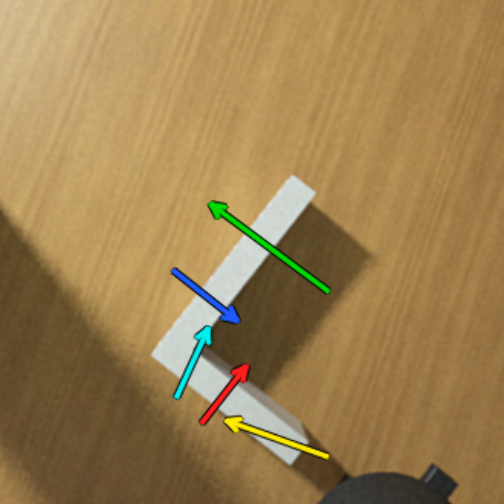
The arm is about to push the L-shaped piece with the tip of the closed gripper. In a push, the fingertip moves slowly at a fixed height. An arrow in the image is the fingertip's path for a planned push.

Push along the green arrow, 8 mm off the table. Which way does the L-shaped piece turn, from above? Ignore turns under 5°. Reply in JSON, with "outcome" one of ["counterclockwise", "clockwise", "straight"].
{"outcome": "counterclockwise"}
